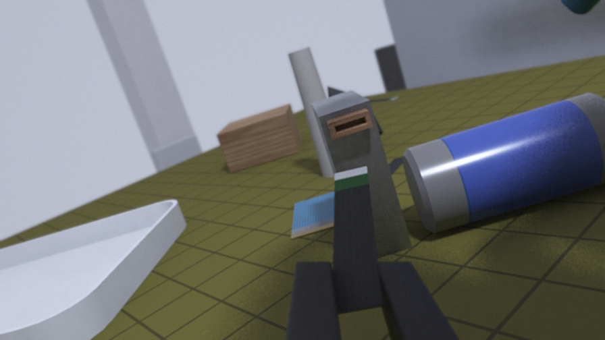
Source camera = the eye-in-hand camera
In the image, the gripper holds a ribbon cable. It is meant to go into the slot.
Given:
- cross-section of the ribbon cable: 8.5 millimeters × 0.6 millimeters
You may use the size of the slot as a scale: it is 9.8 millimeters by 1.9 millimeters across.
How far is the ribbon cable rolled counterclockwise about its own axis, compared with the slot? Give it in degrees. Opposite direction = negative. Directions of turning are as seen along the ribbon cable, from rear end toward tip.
-2

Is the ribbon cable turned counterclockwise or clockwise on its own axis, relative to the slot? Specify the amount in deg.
clockwise, 2°

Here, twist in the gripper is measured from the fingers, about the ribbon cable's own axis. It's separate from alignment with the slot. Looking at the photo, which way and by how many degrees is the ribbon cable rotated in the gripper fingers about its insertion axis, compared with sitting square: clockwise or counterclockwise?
counterclockwise, 17°

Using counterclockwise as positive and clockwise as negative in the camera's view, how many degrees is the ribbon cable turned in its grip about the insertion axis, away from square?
+17°

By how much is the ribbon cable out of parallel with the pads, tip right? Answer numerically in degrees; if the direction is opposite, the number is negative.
4

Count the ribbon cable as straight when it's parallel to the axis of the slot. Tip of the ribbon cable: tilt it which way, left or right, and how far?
6° to the left

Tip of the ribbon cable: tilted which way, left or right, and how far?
6° to the right

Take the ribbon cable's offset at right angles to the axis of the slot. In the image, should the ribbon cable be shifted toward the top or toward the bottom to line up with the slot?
Toward the top

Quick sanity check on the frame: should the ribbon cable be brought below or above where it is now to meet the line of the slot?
Above

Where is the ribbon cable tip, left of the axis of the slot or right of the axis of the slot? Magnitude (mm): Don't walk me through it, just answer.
left, 3.7 mm

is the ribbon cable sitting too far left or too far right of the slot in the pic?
too far left

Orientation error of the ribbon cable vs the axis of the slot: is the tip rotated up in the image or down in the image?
up

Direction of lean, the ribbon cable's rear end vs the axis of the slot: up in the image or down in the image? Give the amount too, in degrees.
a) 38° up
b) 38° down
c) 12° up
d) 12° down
d
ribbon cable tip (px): (350, 170)
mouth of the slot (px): (350, 125)
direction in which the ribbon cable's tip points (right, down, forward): [0.07, -0.43, 0.90]
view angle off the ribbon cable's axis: 26°

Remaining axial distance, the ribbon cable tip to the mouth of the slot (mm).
Hard to tell from nearly end-on: about 24 to 40 mm. A look from the side would settle it.
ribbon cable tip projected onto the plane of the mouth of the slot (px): (338, 149)
